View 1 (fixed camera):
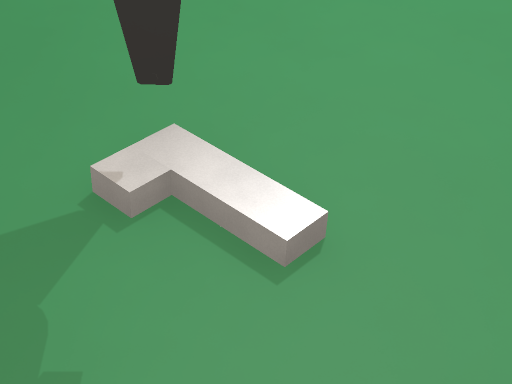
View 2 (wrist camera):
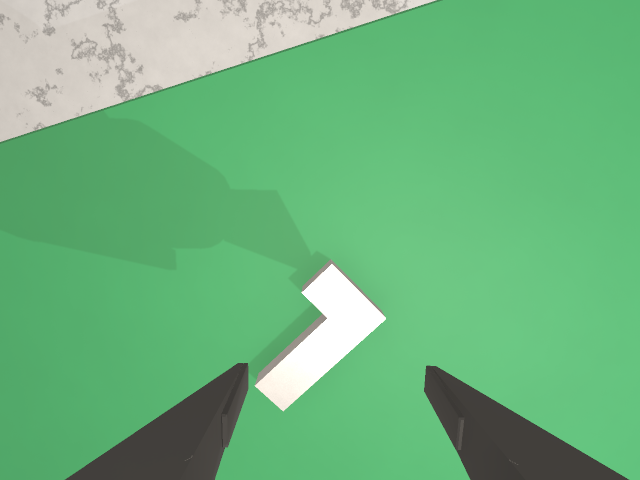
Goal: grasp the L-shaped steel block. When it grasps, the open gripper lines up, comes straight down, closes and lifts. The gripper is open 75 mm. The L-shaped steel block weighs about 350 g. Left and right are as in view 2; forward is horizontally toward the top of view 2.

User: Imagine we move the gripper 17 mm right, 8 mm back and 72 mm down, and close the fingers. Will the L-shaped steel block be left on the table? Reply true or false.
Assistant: false

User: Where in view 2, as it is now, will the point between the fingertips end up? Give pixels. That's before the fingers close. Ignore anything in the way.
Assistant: (355, 322)

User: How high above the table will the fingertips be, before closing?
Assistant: 8 mm

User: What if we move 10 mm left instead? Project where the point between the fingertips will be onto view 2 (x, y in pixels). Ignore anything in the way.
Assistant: (314, 376)

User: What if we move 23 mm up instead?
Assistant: (341, 418)
